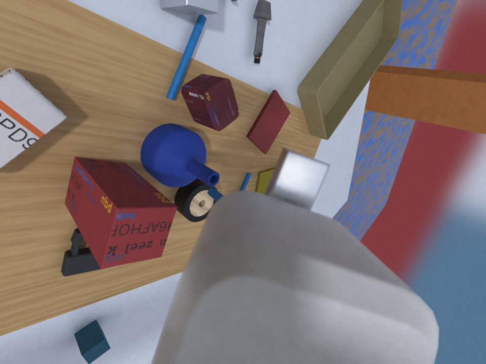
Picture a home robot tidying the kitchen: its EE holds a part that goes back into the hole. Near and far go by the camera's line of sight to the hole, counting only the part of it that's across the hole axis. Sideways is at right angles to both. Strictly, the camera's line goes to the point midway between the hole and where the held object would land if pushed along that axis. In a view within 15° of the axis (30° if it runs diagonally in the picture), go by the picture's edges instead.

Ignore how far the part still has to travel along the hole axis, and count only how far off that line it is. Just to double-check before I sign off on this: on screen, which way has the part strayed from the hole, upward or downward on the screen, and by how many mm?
Downward, 9 mm
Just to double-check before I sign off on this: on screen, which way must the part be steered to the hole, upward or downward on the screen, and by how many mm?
Upward, 9 mm
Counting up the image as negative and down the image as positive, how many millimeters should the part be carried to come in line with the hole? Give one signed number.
-9 mm
